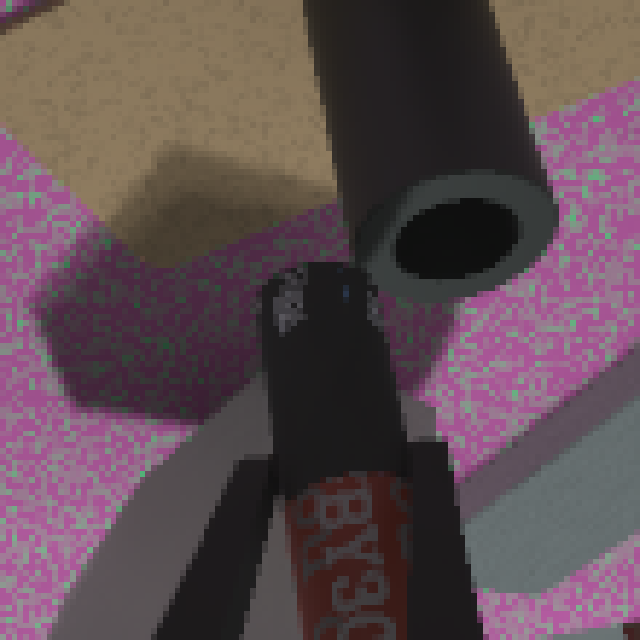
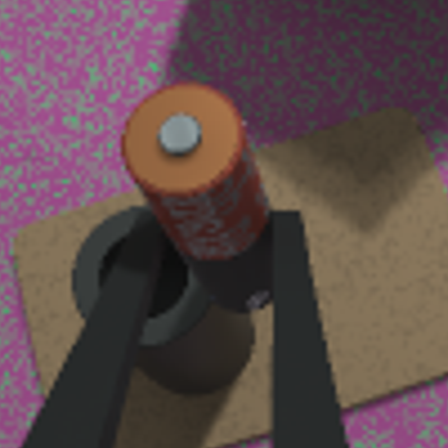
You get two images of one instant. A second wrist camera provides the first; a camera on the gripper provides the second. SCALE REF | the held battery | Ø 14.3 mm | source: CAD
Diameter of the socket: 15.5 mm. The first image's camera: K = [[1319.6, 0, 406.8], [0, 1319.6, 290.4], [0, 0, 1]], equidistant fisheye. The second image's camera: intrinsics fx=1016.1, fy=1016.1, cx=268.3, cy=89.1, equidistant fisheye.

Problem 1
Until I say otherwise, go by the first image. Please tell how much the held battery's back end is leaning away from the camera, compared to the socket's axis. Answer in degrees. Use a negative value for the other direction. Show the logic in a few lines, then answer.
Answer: If it were straight, the held battery would be seen about 55° from end-on
It's seen about 55° from end-on
Its back end leans 55 - 55 = 0°
Final answer: 0

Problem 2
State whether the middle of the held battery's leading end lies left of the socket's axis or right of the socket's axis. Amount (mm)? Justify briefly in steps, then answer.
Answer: Tip at [315, 296], socket at [456, 241]
Gap along the axis ≈ 4.6 mm
Pushed straight in, it lands at [310, 265]
Its miss has a component of 148.6 px left
Scale that way ≈ 8.54 px/mm
Offset = 148.6 / 8.54 = 17.4 mm
Final answer: left, 17.4 mm

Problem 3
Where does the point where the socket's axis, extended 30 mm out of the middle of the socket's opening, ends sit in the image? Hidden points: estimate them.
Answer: [514, 462]

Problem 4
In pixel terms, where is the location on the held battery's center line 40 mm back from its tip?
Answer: [371, 620]

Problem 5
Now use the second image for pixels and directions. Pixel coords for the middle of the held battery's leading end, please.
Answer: [243, 269]

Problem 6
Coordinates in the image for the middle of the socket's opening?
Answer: [143, 274]

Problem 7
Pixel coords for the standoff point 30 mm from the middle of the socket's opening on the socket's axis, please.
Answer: [92, 210]

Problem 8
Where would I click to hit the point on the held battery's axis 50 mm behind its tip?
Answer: [181, 137]

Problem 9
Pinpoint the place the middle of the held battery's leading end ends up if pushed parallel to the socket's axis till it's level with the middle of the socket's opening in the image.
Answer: [248, 278]
